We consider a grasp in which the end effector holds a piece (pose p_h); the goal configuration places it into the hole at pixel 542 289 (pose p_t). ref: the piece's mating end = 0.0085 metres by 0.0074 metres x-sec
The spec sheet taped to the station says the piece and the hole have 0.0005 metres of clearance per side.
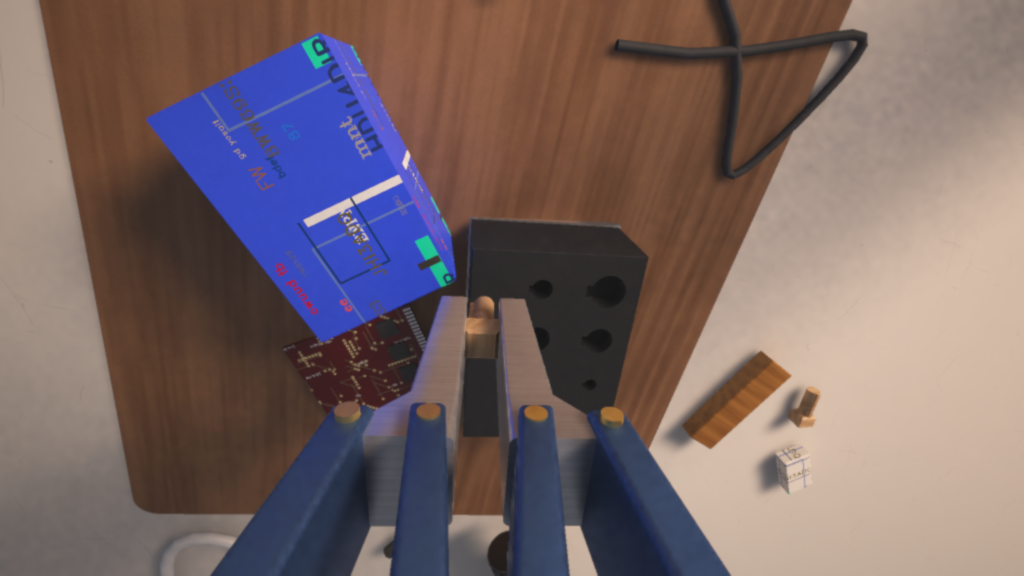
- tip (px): (483, 305)
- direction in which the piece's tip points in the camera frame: [-0.03, -0.43, 0.90]
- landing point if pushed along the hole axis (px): (482, 289)
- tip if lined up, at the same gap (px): (548, 305)
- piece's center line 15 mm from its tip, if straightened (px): (485, 326)
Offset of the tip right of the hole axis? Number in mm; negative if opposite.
-22.7
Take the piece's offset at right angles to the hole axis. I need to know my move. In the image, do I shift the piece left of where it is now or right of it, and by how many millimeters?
Right of it, 22.7 mm
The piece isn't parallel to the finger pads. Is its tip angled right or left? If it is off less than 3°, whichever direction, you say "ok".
ok
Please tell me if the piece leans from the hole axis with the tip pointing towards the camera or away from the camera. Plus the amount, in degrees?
1° away
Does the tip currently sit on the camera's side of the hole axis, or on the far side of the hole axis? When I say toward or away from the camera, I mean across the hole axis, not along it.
camera's side
